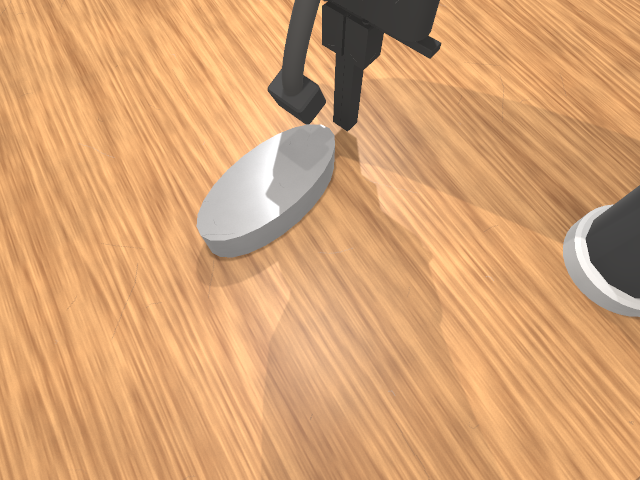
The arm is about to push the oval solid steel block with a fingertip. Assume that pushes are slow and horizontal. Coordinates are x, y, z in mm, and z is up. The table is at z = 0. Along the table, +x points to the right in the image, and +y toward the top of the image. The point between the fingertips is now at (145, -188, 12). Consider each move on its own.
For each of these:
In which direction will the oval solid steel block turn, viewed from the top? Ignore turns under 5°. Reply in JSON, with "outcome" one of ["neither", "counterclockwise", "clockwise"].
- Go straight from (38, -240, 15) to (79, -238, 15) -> {"outcome": "clockwise"}
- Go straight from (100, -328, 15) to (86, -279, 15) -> {"outcome": "neither"}
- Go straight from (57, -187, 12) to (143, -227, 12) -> {"outcome": "clockwise"}
